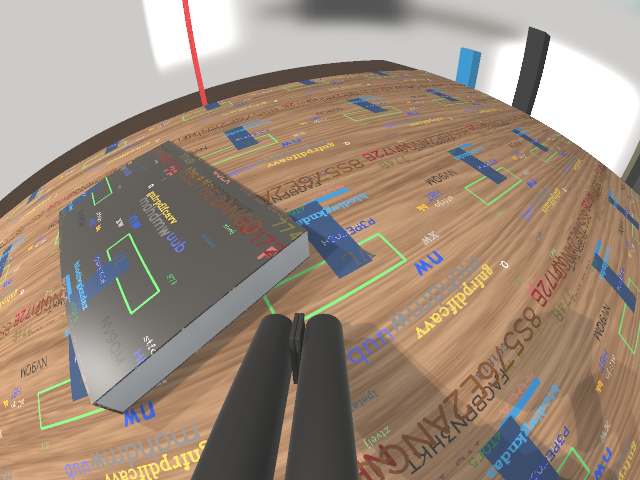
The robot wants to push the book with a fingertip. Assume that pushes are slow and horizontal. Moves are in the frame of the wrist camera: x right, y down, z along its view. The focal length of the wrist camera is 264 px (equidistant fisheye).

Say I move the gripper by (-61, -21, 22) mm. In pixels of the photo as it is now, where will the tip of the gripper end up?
(180, 269)

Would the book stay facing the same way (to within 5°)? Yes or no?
Yes

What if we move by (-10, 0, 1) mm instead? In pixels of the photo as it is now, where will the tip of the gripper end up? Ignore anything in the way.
(276, 333)
